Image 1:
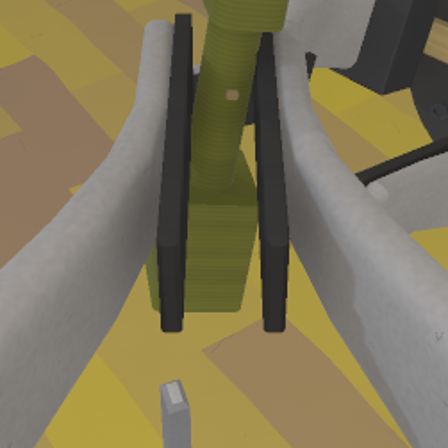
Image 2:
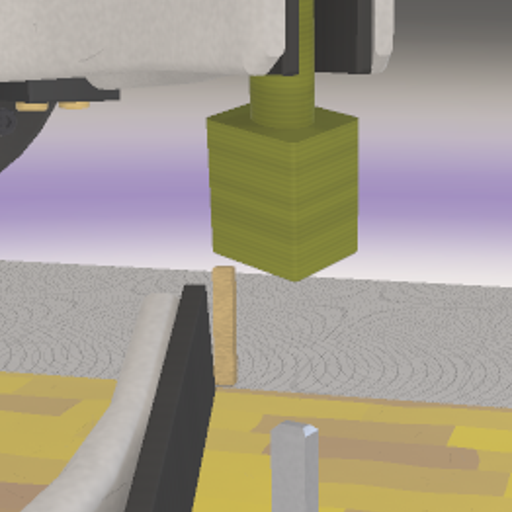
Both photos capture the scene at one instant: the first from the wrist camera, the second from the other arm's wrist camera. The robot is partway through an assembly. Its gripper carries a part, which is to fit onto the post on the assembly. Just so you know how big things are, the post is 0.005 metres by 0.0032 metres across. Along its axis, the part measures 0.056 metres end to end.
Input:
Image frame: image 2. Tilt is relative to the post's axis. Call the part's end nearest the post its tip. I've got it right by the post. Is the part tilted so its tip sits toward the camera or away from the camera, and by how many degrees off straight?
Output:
Tip away from the camera, 14°
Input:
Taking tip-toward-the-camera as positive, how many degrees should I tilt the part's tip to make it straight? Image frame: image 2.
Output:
14 degrees
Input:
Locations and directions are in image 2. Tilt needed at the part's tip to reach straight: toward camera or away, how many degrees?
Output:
Toward, 14°
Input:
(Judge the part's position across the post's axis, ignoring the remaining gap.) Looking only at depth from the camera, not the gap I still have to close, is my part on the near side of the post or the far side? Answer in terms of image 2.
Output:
It's on the near side.
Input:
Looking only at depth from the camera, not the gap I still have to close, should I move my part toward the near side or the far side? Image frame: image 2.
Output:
Toward the far side.
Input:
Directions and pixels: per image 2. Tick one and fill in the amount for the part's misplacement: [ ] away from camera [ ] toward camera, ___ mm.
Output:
Toward camera, 2.8 mm
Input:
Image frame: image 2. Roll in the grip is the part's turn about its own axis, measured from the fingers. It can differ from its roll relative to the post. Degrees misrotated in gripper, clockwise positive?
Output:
-11°
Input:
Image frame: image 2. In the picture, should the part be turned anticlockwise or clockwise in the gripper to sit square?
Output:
clockwise
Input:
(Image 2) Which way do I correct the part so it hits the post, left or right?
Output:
right
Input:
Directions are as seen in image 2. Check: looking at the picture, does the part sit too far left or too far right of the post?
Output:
Too far left
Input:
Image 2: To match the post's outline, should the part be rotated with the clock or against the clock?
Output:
against
